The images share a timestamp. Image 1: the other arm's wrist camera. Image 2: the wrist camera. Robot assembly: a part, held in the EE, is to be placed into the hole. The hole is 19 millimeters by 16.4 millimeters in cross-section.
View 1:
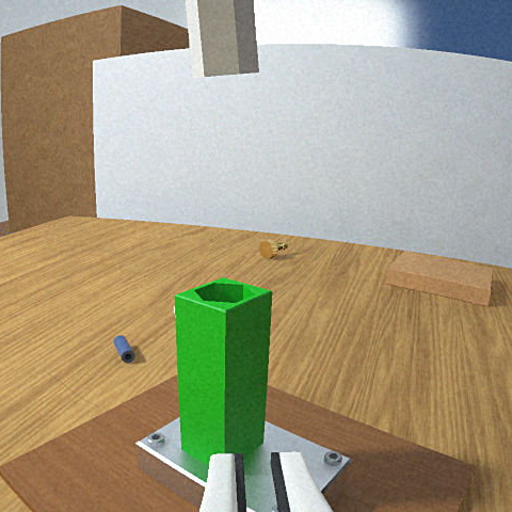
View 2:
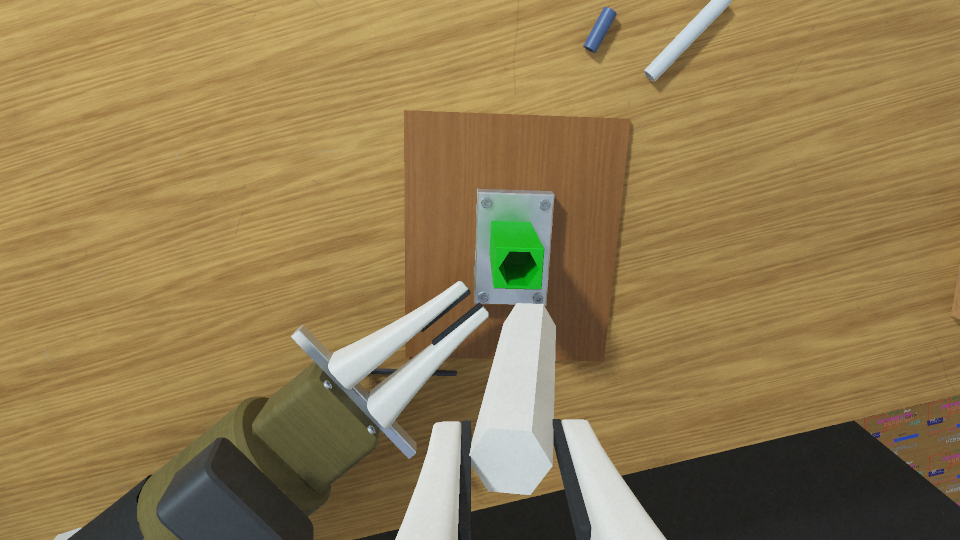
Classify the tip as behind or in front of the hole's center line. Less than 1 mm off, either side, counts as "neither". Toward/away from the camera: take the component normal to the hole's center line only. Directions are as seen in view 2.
neither
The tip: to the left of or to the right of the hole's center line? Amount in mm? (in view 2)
left, 1.9 mm
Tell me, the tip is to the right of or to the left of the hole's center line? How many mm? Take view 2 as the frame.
left, 1.9 mm
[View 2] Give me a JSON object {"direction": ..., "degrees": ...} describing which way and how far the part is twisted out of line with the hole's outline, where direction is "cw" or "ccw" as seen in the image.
{"direction": "ccw", "degrees": 2}
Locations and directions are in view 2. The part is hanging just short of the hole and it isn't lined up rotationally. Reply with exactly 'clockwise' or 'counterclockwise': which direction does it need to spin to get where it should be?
clockwise
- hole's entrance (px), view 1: (224, 292)
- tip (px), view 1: (225, 74)
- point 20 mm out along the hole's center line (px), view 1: (224, 228)
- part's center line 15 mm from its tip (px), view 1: (221, 22)
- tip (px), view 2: (529, 324)
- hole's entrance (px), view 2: (518, 268)
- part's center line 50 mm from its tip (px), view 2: (518, 401)
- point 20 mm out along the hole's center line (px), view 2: (522, 282)
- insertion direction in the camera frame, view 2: [-0.02, -0.28, 0.96]
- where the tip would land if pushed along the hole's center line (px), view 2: (515, 270)
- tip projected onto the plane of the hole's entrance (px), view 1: (222, 294)
